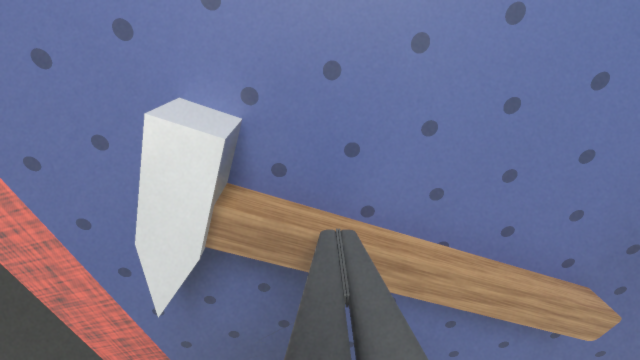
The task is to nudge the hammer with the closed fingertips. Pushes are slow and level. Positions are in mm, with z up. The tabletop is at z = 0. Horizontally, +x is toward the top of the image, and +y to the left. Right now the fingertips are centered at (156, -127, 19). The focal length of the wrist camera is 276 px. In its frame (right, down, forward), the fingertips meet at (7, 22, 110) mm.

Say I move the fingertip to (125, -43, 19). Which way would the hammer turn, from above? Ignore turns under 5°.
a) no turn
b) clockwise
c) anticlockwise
b
